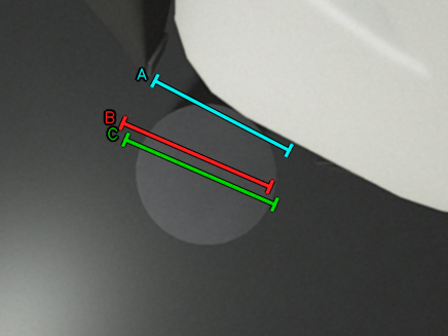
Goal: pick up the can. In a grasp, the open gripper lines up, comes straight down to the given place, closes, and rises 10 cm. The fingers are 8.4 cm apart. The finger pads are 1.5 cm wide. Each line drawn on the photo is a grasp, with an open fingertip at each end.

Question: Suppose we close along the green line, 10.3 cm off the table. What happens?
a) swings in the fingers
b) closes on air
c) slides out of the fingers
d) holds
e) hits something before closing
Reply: d
